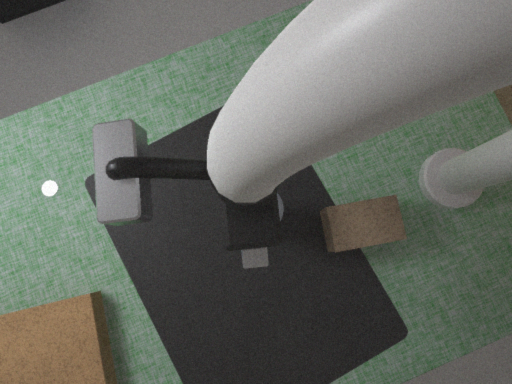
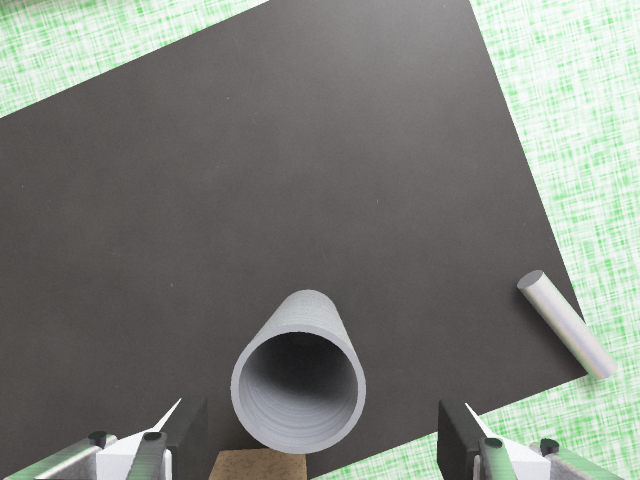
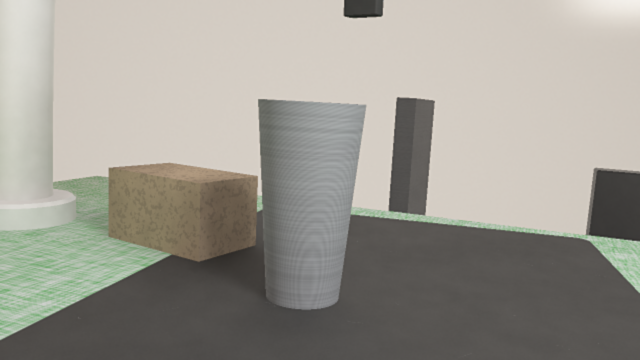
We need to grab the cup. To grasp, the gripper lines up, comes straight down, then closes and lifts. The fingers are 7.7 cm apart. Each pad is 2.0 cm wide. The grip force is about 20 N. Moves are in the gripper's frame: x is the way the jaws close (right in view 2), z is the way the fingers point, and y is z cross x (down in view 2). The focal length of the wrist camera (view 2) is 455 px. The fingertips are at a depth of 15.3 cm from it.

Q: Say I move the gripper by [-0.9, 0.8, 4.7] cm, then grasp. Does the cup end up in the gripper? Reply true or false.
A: false
